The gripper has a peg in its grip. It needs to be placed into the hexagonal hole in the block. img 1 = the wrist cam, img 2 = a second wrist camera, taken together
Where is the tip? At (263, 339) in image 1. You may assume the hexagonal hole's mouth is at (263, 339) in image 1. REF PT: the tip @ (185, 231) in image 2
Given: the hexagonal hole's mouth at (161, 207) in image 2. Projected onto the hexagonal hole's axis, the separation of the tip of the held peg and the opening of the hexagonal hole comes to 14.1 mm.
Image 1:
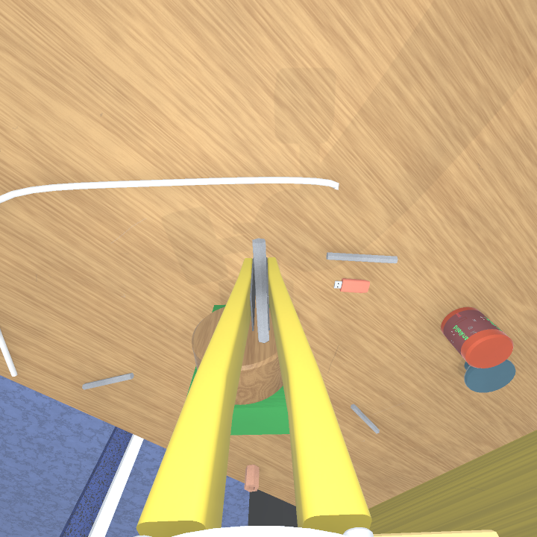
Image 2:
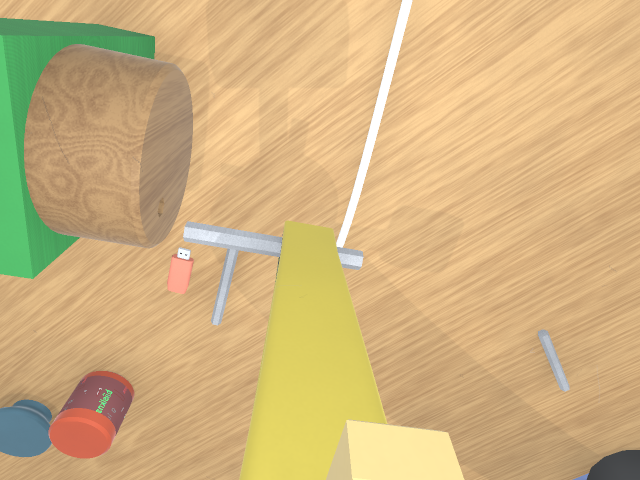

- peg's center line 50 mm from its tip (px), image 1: (260, 270)
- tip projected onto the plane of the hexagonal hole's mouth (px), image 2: (147, 224)
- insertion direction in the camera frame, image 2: [-0.98, -0.17, -0.11]

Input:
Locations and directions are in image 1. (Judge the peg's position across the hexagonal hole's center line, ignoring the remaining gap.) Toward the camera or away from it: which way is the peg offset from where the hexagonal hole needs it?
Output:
Toward

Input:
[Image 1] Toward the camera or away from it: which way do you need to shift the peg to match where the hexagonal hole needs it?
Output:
Away
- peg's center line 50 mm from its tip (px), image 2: (316, 253)
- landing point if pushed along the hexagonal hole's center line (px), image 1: (264, 355)
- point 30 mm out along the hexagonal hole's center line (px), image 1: (262, 304)

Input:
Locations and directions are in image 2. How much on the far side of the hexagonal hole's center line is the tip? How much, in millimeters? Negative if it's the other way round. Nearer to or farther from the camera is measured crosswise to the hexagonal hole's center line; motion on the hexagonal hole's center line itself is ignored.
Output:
-13
